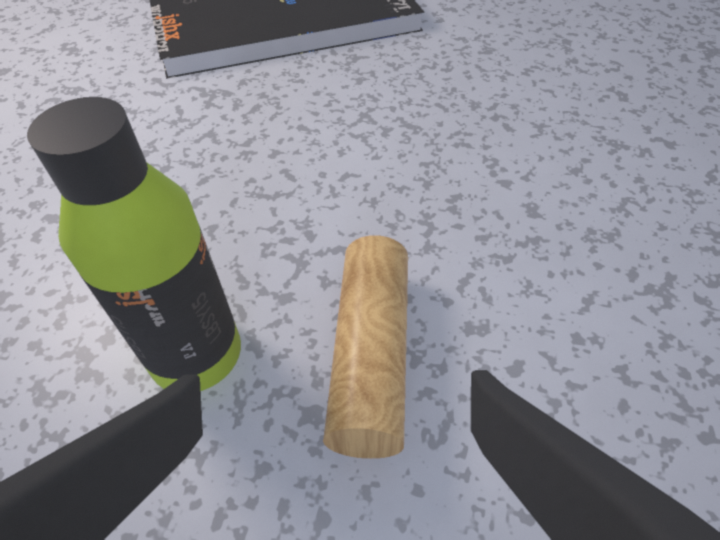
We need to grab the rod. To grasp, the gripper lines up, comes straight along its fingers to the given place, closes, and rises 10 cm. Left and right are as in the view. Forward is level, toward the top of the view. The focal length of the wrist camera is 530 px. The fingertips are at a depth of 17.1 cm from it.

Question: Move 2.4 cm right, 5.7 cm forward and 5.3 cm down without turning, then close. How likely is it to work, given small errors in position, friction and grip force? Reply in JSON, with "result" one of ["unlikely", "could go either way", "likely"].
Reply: {"result": "likely"}
